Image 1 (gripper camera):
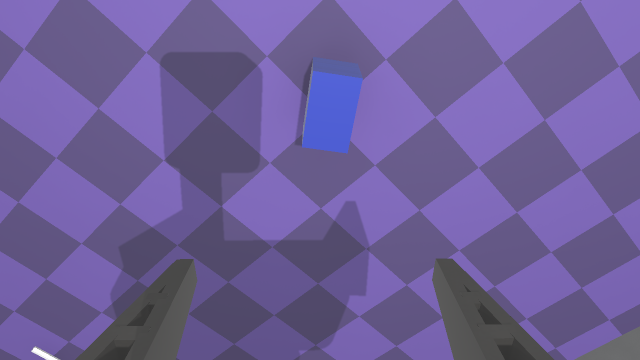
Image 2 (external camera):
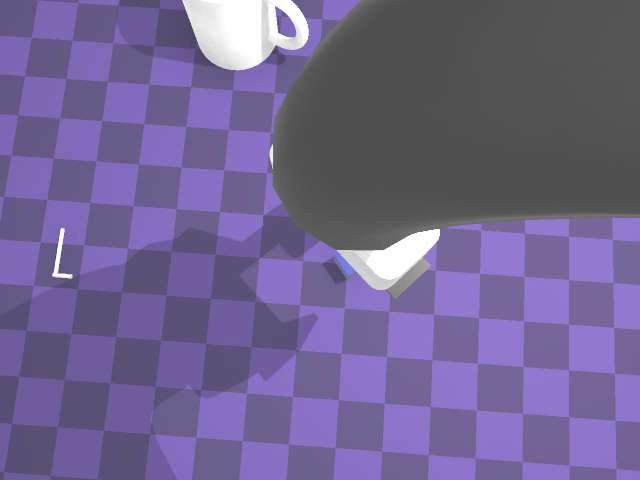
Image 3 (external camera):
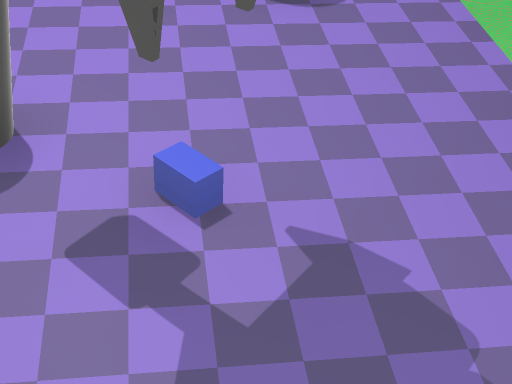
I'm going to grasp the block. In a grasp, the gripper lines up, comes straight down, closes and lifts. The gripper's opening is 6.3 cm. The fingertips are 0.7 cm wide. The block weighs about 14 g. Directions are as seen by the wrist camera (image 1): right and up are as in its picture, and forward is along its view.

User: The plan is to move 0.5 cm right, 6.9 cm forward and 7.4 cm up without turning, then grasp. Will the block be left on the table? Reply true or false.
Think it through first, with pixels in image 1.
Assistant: Open fingertips: (255, 61) and (403, 62)
Their height above the table: 0.8 cm
Way in: clear.
The fingers overlap it by 1.5 cm from their tips.
Width at the pads: 1.9 cm
Once gripped, the pads press on it head-on.
Weight: about 14 g
Center of mass: (330, 104), 1.6 cm horizontally from the middle of where it's gripped
The pads can hold that.
Answer: false
